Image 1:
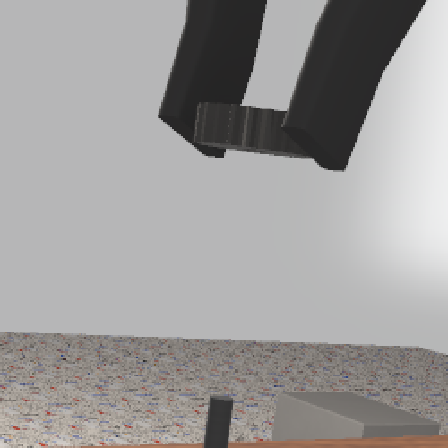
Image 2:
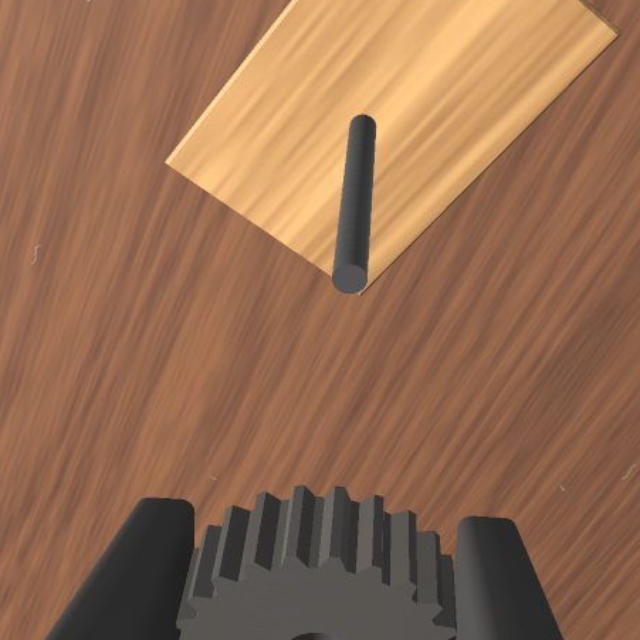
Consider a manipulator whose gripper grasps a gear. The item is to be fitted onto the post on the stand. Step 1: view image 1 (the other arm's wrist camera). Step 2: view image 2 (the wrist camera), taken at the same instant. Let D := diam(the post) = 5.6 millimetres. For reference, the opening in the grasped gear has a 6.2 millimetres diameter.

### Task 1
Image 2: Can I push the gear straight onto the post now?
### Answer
Yes. It's lined up and straight, so guide it straight on.
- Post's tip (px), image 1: (221, 397)
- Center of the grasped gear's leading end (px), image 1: (254, 150)
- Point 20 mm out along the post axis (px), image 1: (233, 311)
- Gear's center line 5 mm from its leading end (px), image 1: (257, 127)
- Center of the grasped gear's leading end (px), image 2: (323, 580)
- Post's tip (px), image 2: (349, 279)
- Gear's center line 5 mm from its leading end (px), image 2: (319, 622)
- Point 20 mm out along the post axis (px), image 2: (342, 360)
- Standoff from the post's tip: 56.3 mm
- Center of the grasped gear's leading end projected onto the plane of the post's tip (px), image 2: (349, 279)
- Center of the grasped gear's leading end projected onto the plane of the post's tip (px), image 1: (221, 397)
